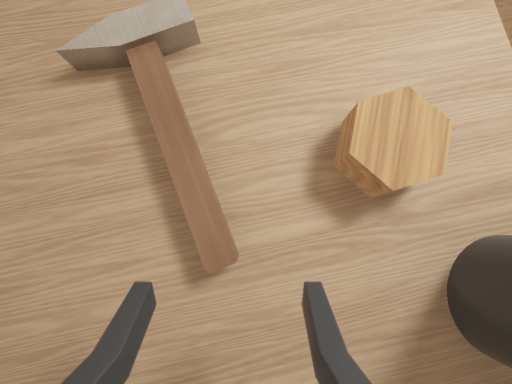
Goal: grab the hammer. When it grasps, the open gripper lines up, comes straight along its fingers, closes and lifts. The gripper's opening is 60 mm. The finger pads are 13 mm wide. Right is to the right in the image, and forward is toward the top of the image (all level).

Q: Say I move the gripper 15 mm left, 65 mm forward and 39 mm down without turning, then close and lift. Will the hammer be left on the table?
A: Yes
